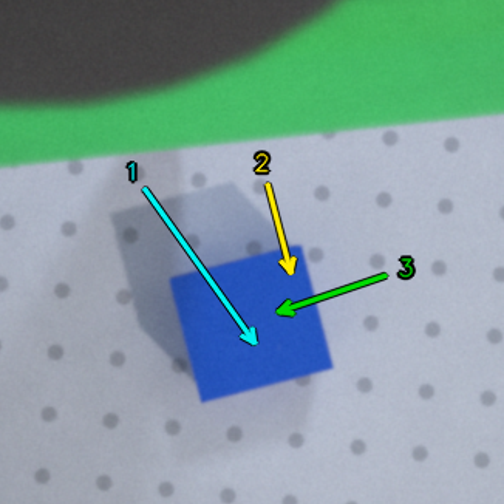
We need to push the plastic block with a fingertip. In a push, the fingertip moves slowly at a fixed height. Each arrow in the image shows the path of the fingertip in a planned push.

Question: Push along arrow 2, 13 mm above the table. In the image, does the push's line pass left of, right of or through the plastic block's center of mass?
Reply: Right of it

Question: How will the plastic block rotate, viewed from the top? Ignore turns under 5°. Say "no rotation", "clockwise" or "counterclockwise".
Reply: clockwise
